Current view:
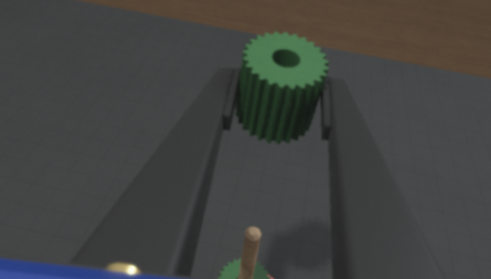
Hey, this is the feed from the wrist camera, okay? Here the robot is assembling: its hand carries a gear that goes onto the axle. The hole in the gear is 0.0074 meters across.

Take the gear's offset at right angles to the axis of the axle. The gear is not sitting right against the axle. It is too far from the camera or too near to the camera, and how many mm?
Too far from the camera, by 2.5 mm.
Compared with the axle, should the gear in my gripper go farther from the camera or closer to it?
It should go closer to the camera.
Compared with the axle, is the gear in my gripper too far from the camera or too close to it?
It's too far from the camera.
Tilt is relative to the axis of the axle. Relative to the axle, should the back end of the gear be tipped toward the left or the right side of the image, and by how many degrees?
Toward the left side, 2 degrees
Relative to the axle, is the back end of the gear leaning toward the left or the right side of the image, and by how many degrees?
Toward the right side, 2 degrees
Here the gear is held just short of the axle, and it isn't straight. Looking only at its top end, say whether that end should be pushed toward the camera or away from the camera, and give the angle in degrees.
Away from the camera, 6°
